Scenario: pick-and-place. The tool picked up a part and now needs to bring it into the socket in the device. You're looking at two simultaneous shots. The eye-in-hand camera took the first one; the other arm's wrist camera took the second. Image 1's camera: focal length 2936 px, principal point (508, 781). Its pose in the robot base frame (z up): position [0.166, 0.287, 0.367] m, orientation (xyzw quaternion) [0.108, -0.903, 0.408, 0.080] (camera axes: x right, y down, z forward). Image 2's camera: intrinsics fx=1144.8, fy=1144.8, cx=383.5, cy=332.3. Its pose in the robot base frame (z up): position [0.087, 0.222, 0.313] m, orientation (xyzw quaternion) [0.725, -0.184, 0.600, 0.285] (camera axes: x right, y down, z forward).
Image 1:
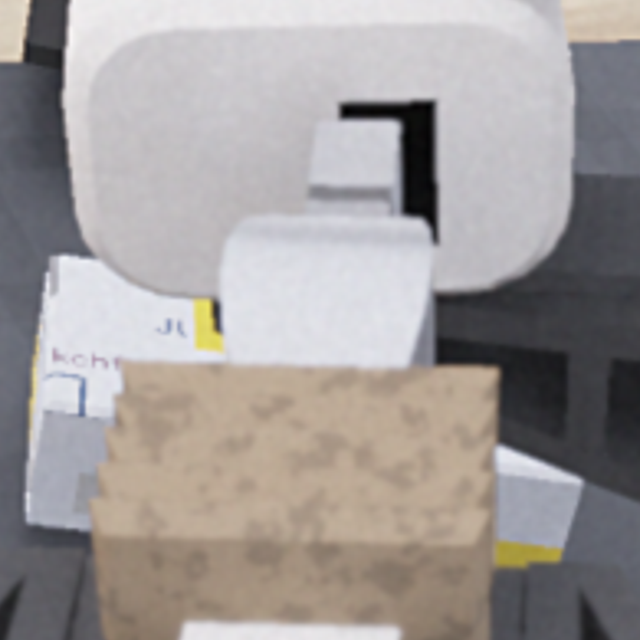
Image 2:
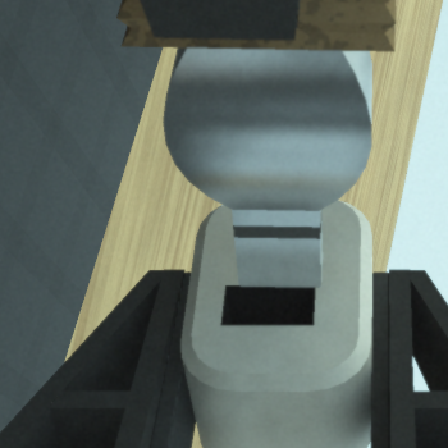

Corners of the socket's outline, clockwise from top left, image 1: (337, 101), (438, 98), (439, 246), (342, 248)
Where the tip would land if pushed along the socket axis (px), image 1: (359, 153)
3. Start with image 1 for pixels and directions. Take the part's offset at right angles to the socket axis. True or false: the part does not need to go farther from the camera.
False
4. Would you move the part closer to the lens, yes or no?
No
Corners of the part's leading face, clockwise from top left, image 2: (242, 258), (323, 260), (321, 288), (238, 287)
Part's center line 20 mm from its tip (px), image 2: (271, 98)
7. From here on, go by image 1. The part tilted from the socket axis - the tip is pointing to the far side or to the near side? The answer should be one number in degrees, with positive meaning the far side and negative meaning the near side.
1
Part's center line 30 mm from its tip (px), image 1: (315, 560)
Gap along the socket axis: 3.0 mm
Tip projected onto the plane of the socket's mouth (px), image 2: (283, 293)
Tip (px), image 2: (281, 273)
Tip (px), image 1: (361, 186)
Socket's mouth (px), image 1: (389, 175)
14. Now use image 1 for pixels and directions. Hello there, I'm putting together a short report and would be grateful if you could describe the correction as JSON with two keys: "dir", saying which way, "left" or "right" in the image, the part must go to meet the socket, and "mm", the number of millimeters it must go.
{"dir": "right", "mm": 1.5}
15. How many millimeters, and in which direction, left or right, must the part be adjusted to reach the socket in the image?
1.5 mm, right
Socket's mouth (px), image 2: (269, 305)
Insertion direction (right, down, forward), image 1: [-0.06, -0.71, 0.71]
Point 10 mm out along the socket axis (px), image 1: (396, 288)
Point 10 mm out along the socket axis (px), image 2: (260, 233)
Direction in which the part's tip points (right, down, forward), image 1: [0.03, -0.69, 0.72]
